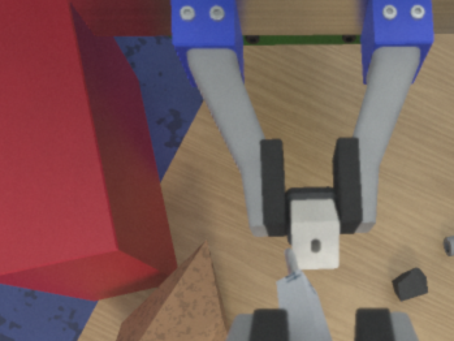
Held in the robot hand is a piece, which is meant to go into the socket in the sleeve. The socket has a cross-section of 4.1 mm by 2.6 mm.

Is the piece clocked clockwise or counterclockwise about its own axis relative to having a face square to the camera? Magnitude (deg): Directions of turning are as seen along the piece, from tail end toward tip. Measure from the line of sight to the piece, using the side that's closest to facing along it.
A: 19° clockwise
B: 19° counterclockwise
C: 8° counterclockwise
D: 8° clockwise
B

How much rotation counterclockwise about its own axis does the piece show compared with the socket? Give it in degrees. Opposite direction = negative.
27

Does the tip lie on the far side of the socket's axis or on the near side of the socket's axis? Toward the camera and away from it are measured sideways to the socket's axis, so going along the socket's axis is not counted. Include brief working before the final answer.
Tip at (289, 253), socket at (315, 246)
Gap along the axis ≈ 0.4 mm
Pushed straight in, it lands at (289, 252)
Its miss has a component of 4.6 px to the far side
Scale that way ≈ 3.43 px/mm
Offset = 4.6 / 3.43 = 1.3 mm
So: far side

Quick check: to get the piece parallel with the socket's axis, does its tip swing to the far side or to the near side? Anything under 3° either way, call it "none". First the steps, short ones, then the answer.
Tip at (289, 253)
30 mm back along its center line: (306, 331)
If it were straight, that would be at (291, 321)
The difference has a component of 12.4 px to the far side
At about 3.91 px/mm, that's 12.4 / 3.91 = 3.2 mm
Its tail end leans asin(3.2 / 30) = 6° that way, so its tip points to the near side
So: far side

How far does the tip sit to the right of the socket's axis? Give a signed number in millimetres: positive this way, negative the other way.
-6.9

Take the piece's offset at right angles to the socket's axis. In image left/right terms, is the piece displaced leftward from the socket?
Yes
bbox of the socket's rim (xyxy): [310, 239, 320, 253]
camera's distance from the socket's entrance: 11.5 cm
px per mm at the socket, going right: 3.8
